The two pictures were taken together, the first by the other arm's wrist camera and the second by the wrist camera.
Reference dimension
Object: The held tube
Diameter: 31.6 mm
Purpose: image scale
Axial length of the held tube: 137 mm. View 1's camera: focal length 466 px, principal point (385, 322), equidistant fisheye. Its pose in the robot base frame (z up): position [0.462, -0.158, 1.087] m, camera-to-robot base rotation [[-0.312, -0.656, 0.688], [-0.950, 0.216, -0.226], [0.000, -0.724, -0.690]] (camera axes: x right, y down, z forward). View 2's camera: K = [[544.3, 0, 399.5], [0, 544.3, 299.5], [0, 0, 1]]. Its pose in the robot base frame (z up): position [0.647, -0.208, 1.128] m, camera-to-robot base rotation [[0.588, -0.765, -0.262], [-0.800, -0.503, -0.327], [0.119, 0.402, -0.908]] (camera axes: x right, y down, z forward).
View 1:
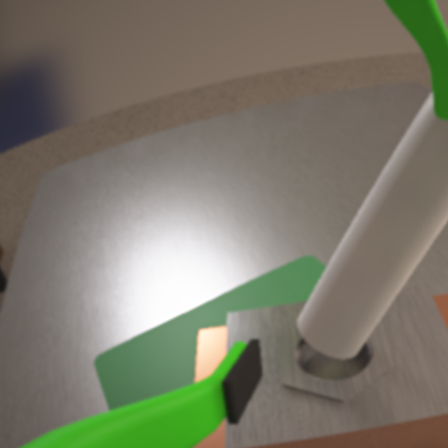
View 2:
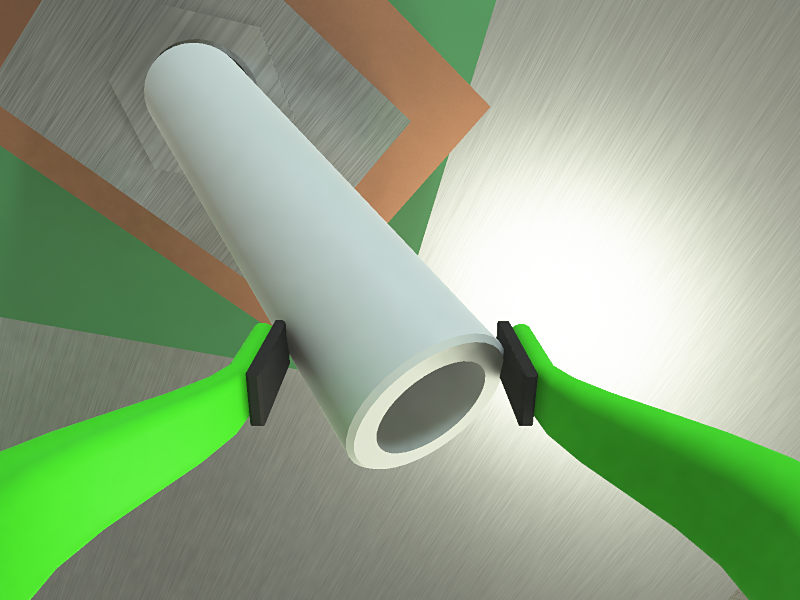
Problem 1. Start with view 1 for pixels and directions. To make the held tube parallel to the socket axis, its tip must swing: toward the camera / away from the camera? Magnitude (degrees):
Away, 5°
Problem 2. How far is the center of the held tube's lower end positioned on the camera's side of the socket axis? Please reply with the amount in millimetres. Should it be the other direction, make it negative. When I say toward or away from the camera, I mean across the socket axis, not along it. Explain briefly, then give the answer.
View 1: tip at (328, 334), socket at (334, 351)
View 2: tip at (197, 95), socket at (204, 100)
Let g be the gap along the axis, d the offset away from view 1's camera, and s the offset to the right in view 1
s ≈ -1.5 mm
In view 1 it looks 8.1 mm out along the axis: 0.68 g + 0.73 d = 8.1
In view 2 it looks 1.4 mm out along the axis: 0.21 g - 0.86 d - 0.46 s = 1.4
Solving: g = 10.1 mm, d = 1.7 mm
Answer: -1.7
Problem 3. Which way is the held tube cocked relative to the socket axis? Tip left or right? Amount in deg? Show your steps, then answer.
Tip at (328, 334)
50 mm back along its center line: (382, 247)
If it were straight, that would be at (318, 243)
The difference has a component of 64.2 px right
At about 2.49 px/mm, that's 64.2 / 2.49 = 25.8 mm
Its rear end leans asin(25.8 / 50) = 31° that way, so its tip points left
Answer: Left, 31°
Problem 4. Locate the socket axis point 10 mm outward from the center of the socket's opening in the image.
(332, 336)
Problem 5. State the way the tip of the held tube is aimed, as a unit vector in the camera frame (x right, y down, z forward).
[-0.50, 0.72, 0.48]
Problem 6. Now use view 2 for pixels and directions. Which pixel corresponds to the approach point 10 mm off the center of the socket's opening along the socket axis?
(198, 102)
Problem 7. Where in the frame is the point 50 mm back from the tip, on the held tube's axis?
(252, 167)
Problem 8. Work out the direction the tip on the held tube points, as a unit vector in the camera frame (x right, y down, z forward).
[-0.51, -0.61, 0.60]
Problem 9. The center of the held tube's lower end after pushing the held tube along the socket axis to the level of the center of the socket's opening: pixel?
(204, 93)
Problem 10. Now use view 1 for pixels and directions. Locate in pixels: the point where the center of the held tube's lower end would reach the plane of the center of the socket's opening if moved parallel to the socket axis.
(330, 348)
